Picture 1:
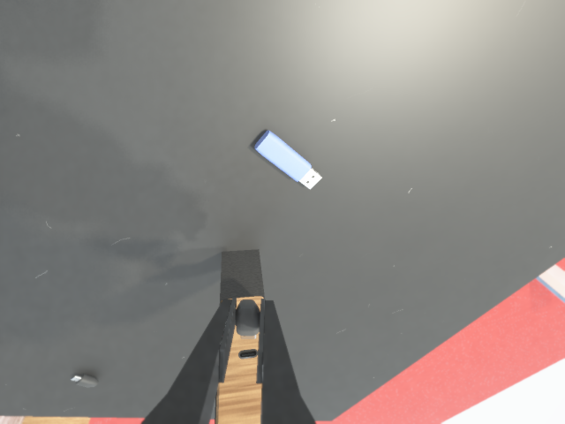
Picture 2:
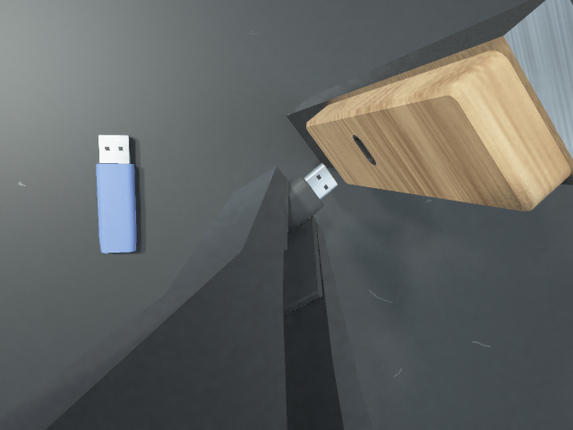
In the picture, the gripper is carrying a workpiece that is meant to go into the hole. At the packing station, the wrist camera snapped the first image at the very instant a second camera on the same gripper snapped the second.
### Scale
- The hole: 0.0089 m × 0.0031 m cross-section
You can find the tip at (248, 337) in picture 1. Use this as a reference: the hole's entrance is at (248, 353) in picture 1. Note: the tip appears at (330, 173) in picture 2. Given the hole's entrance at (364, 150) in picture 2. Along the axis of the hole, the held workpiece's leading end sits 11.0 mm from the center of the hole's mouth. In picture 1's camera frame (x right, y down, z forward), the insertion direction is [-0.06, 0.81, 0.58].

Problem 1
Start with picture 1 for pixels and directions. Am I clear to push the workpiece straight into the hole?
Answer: Not yet. Swing the workpiece's rear end 4° towards the camera, pivoting on its tip. Turn it 8° counterclockwise, as seen from its rear end. Shift the workpiece 3.0 mm towards the camera. Then guide it straight in.

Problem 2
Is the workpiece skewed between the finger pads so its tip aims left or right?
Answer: Right
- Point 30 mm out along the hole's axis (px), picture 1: (247, 321)
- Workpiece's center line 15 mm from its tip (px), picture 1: (247, 318)
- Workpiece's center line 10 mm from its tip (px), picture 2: (302, 196)
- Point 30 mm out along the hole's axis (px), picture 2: (281, 220)
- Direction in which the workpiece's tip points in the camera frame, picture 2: [0.77, -0.63, 0.04]
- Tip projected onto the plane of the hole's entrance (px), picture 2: (359, 149)
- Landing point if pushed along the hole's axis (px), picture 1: (248, 348)
